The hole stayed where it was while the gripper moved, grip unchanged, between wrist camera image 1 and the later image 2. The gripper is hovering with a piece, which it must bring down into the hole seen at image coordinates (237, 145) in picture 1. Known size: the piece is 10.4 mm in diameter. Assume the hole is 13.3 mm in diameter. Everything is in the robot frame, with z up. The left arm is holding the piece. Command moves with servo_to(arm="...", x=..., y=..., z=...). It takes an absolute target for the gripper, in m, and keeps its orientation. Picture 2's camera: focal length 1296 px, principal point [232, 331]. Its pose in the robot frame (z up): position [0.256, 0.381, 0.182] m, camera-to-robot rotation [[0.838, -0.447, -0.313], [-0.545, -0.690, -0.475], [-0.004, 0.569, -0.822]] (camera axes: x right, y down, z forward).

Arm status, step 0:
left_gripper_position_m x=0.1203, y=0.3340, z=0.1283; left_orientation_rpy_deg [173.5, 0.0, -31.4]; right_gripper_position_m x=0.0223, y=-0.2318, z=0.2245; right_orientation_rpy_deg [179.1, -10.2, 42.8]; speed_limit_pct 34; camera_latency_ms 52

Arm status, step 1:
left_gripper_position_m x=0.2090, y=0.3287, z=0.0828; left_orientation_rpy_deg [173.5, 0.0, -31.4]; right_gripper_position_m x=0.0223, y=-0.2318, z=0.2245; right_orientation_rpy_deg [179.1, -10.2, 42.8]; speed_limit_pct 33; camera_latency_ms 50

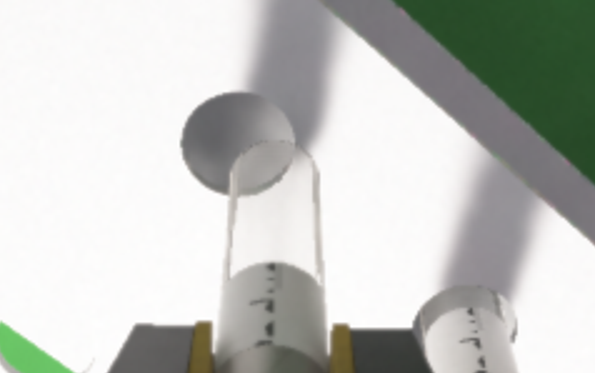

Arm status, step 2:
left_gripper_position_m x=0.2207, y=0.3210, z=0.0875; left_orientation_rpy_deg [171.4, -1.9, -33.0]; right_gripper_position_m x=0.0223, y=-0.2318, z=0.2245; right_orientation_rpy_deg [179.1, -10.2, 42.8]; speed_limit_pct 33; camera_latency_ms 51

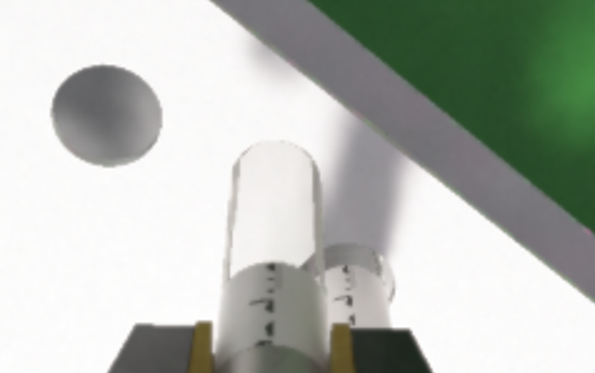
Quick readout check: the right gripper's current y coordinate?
-0.2318 m
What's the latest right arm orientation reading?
[179.1, -10.2, 42.8]
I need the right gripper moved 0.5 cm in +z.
servo_to(arm="right", x=0.0223, y=-0.2318, z=0.2295)
